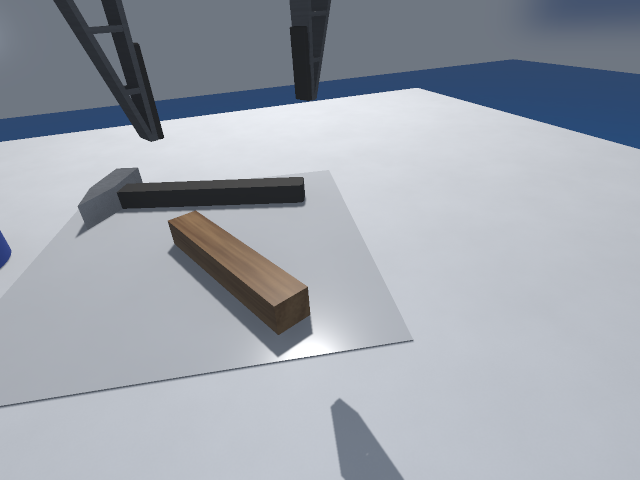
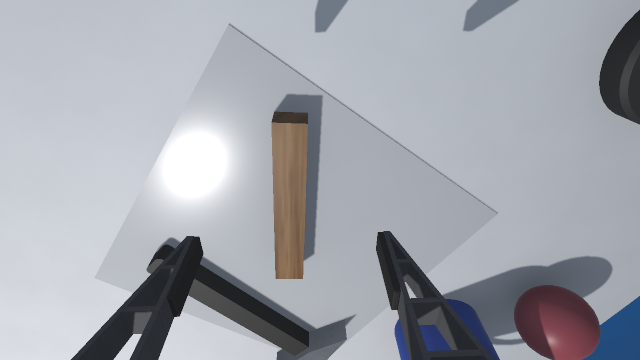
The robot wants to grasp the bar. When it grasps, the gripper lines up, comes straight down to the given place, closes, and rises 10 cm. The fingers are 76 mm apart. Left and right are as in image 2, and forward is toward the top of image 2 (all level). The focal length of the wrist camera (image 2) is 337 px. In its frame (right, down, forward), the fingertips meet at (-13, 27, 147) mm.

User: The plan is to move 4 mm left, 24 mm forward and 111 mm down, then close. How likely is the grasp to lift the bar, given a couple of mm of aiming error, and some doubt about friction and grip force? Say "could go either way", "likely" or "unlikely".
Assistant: could go either way

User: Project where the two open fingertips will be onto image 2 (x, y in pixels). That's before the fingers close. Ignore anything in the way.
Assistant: (233, 108) and (344, 106)

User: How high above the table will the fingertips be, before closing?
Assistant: 7 mm

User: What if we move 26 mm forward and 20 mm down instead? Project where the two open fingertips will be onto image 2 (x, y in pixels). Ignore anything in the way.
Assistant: (203, 170) and (373, 166)

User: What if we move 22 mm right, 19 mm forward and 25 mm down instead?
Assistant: (256, 176) and (417, 173)

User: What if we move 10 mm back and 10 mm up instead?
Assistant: (199, 278) and (378, 273)

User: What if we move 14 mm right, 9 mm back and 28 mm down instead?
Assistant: (246, 220) and (392, 217)

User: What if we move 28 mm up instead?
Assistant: (180, 297) and (390, 291)

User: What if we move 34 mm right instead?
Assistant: (279, 243) and (452, 238)

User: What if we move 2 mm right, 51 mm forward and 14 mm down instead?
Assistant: (194, 120) and (387, 117)

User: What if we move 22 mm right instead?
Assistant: (252, 243) and (425, 239)
